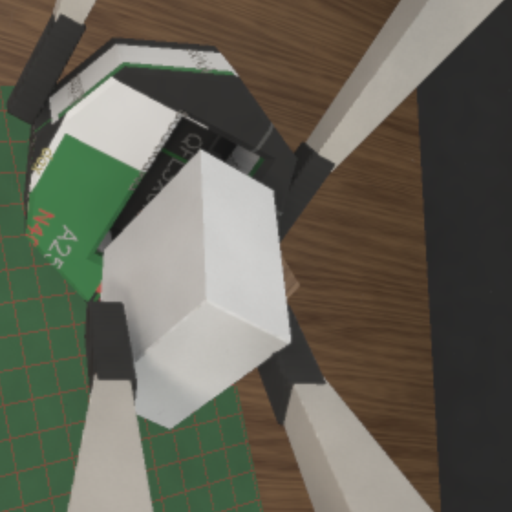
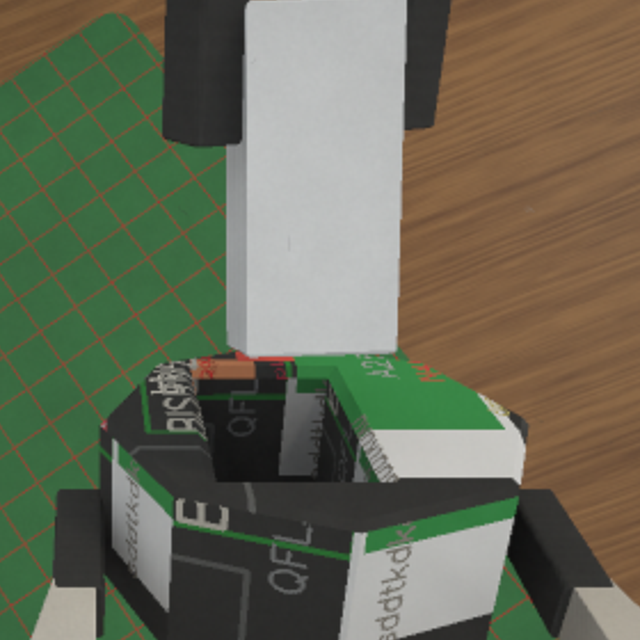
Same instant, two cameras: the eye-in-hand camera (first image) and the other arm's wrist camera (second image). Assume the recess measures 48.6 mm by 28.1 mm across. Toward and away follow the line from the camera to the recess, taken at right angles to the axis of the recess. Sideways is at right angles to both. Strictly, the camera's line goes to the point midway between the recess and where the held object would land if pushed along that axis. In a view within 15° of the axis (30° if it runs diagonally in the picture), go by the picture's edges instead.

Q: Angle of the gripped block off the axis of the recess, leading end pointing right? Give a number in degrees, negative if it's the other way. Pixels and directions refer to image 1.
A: 13
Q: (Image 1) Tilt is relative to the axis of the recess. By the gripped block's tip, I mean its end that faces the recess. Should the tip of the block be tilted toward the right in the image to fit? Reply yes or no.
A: no
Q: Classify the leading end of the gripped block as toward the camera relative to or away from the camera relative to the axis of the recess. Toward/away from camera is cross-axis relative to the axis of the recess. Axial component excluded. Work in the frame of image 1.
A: Toward
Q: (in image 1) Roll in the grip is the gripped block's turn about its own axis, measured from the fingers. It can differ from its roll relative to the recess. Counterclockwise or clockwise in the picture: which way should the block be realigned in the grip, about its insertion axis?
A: counterclockwise
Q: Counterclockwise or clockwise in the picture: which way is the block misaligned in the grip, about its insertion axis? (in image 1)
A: clockwise
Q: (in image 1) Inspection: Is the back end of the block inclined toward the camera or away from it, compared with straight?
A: The back end is inclined 13° away from the camera.
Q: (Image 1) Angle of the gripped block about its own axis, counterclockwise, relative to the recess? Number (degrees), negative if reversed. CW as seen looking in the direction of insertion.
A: -3
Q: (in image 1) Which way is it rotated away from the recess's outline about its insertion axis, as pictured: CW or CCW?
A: CW
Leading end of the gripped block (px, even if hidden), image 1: (184, 220)
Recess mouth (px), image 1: (177, 210)
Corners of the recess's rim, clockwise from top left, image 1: (183, 117), (266, 161), (172, 293), (94, 256)
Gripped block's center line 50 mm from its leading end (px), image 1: (186, 361)
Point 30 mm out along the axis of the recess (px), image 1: (196, 258)
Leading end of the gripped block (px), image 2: (302, 349)
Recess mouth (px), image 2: (279, 417)
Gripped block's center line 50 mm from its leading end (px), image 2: (305, 52)
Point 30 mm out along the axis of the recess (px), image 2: (294, 260)
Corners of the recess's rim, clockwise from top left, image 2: (193, 369), (328, 369), (384, 476), (218, 476)
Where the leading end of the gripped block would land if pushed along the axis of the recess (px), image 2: (294, 423)
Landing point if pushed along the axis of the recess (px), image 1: (175, 199)
